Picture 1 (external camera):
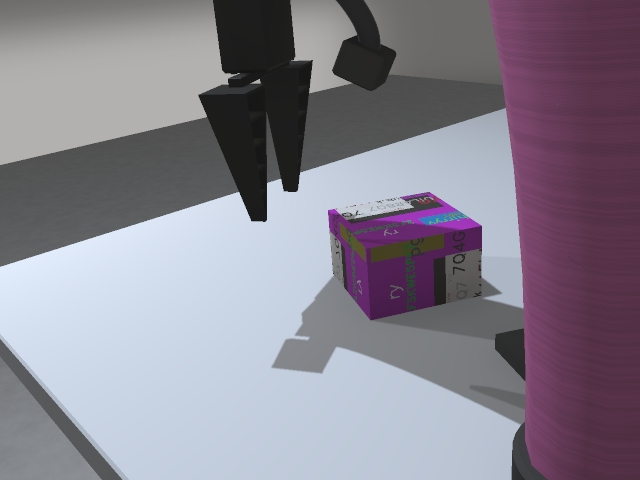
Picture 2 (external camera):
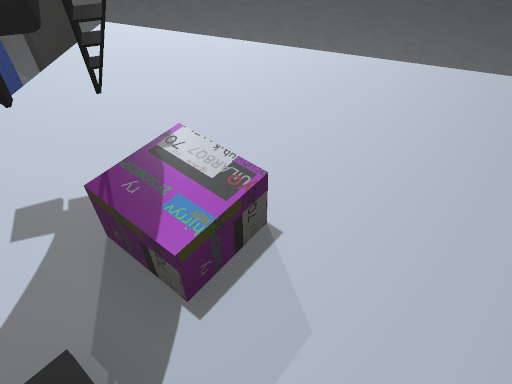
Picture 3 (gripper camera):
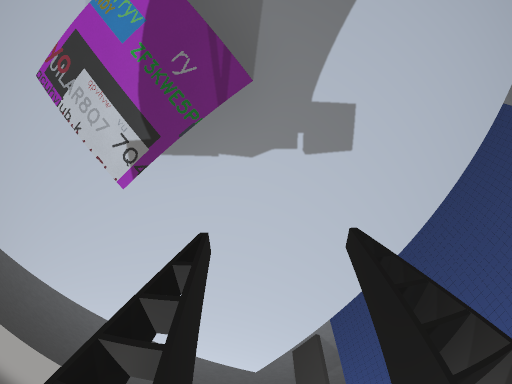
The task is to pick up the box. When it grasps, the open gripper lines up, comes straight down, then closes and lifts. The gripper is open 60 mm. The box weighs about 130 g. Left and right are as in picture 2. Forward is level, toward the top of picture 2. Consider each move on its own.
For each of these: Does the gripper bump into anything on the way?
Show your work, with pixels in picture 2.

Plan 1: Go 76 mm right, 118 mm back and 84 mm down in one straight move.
Path of the gripper's tip: (55, 96) to (150, 294)
Height above the table: 96 mm to 12 mm
After 70 mm, a finger hits the box at (141, 173).
Answer: Yes

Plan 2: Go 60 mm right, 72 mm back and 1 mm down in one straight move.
Path of the gripper's tip: (55, 96) to (111, 163)
Height above the table: 96 mm to 95 mm
Nothing is in the way.
Answer: No

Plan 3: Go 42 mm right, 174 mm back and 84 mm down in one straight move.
Path of the gripper's tip: (55, 96) to (78, 376)
Height above the table: 96 mm to 12 mm
After 85 mm, a finger hits the box at (114, 198).
Answer: Yes
